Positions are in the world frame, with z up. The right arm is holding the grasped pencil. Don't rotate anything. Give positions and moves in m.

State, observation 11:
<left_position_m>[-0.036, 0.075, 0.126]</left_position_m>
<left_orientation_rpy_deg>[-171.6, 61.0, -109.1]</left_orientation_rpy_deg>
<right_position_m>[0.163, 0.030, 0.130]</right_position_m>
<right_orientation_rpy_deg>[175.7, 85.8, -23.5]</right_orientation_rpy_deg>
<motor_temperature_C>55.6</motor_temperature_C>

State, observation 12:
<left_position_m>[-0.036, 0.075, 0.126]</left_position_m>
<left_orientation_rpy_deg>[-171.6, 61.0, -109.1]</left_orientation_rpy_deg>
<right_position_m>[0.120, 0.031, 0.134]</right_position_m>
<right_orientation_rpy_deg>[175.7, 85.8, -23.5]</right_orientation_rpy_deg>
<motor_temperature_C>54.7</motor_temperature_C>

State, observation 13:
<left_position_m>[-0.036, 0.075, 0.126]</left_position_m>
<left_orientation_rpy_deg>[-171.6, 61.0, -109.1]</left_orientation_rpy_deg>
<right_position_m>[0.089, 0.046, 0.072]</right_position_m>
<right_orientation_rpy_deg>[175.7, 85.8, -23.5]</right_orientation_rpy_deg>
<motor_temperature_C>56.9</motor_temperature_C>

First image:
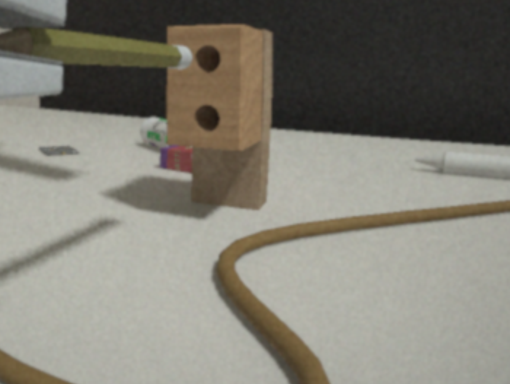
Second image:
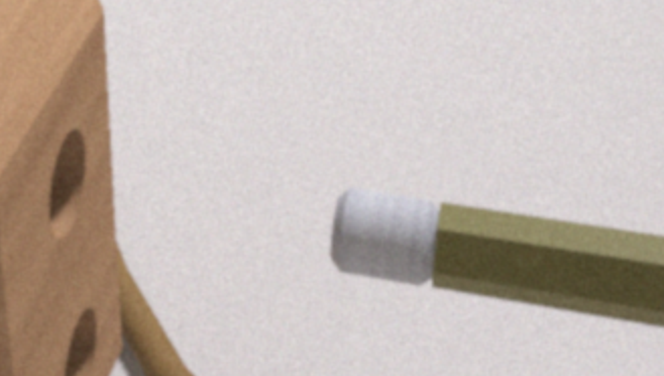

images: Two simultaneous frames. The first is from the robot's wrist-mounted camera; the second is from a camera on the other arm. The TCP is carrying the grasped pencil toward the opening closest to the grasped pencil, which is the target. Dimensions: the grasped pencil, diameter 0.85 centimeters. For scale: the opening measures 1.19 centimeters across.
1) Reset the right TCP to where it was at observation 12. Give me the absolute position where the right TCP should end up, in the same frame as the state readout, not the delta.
[0.120, 0.031, 0.134]
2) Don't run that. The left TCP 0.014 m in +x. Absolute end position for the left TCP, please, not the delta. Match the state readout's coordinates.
[-0.022, 0.075, 0.126]
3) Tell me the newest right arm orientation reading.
[175.7, 85.8, -23.5]
